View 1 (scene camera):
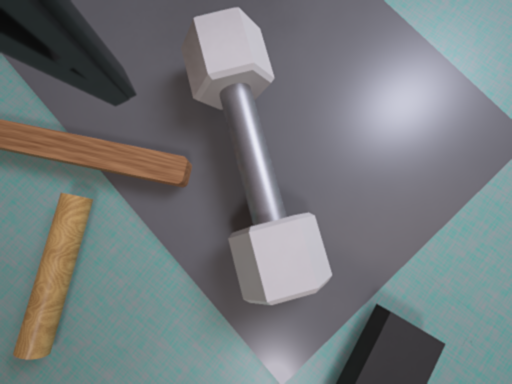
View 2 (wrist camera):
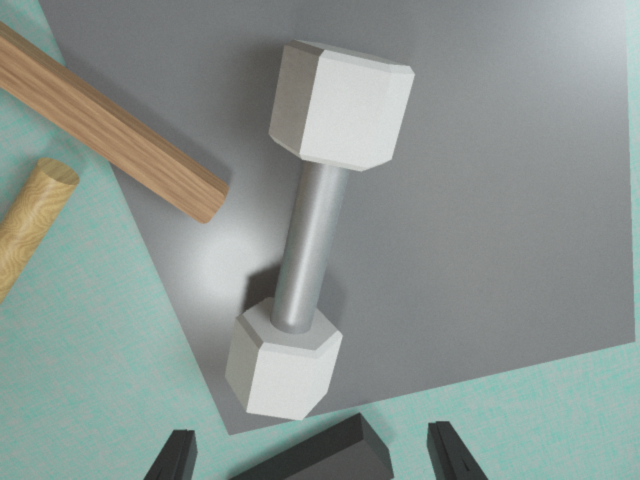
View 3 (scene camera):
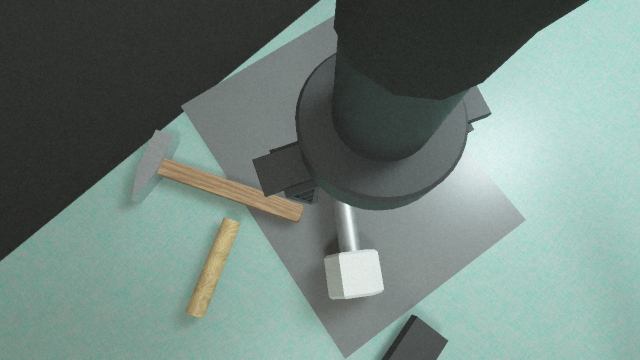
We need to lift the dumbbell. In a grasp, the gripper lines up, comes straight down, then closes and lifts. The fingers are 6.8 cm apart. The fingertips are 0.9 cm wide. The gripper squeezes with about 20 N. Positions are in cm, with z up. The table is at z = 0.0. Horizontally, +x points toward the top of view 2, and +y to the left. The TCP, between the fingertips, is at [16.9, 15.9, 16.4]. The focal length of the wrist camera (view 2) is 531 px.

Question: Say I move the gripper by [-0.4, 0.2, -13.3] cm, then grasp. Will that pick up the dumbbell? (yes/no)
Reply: no
